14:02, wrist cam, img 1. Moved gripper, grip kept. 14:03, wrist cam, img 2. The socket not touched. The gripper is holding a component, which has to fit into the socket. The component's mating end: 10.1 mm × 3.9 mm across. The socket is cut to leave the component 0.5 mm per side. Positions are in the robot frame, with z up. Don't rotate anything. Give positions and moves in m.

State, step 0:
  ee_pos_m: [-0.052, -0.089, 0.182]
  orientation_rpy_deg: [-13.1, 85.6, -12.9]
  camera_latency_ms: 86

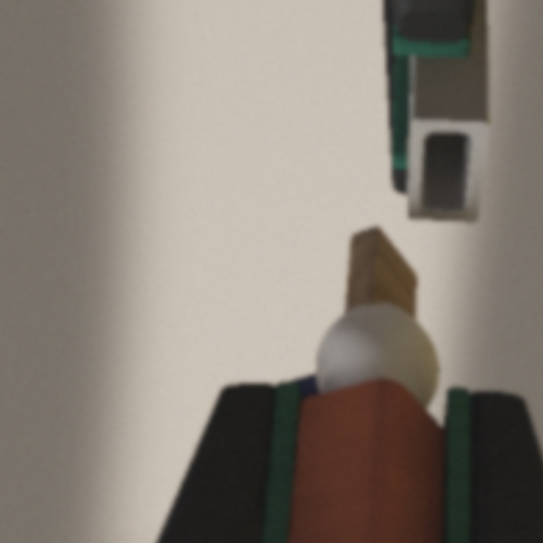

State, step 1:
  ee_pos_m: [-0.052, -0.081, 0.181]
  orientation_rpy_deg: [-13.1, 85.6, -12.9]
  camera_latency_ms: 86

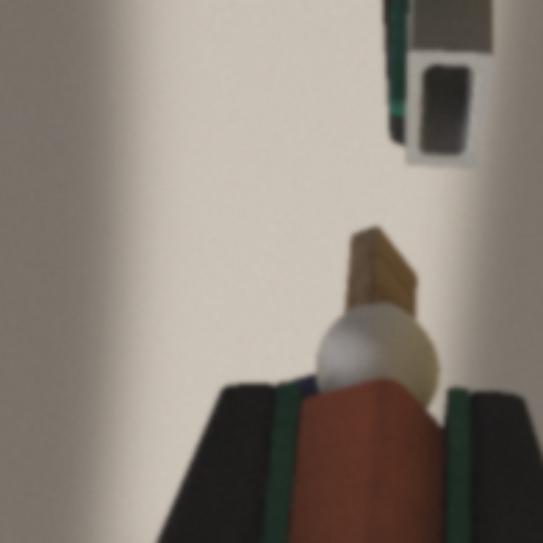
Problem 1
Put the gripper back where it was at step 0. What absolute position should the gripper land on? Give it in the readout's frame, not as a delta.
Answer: [-0.052, -0.089, 0.182]
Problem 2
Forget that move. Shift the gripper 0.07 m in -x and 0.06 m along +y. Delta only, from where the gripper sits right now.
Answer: [-0.070, 0.060, 0.000]
